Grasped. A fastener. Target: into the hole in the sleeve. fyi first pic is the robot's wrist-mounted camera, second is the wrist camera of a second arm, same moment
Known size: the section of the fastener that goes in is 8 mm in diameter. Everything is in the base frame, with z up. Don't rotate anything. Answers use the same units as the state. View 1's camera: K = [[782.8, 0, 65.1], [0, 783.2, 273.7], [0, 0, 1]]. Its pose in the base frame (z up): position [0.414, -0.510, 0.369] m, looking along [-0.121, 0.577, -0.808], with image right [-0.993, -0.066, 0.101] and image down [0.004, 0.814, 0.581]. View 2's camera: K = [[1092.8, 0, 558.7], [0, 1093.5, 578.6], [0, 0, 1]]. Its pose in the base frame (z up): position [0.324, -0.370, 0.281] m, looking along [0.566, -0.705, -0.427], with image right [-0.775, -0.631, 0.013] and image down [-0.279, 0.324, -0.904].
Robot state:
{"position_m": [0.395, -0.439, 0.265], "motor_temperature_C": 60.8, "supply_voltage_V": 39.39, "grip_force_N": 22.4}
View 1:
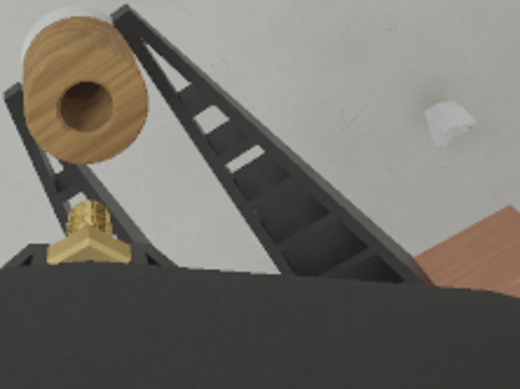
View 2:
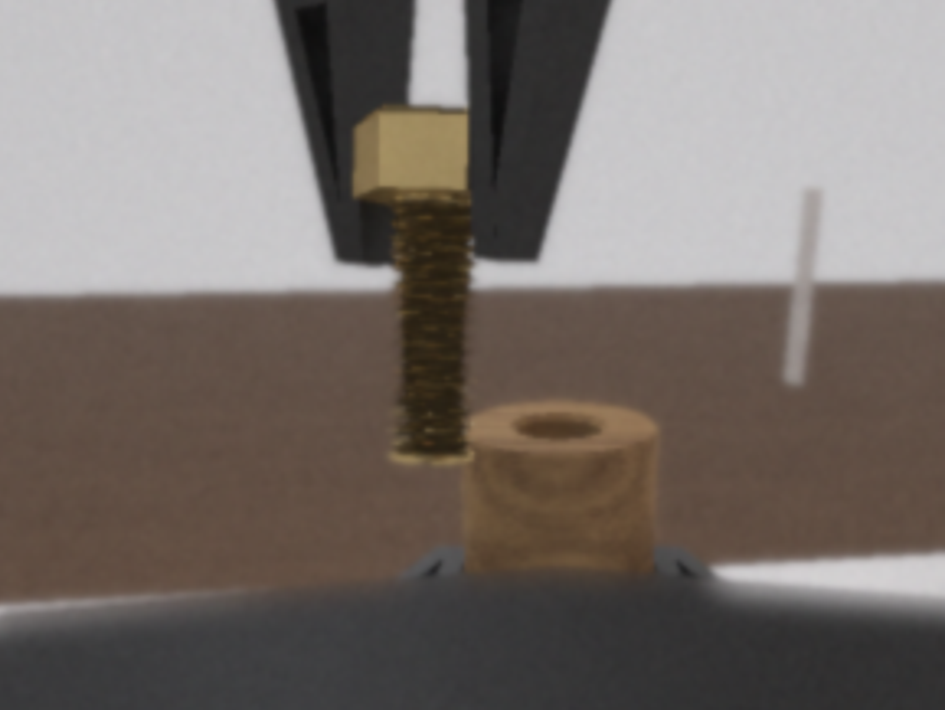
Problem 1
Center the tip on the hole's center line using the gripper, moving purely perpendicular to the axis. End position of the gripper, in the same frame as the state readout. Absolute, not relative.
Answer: [0.397, -0.460, 0.265]
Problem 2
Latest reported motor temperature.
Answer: 60.8 C
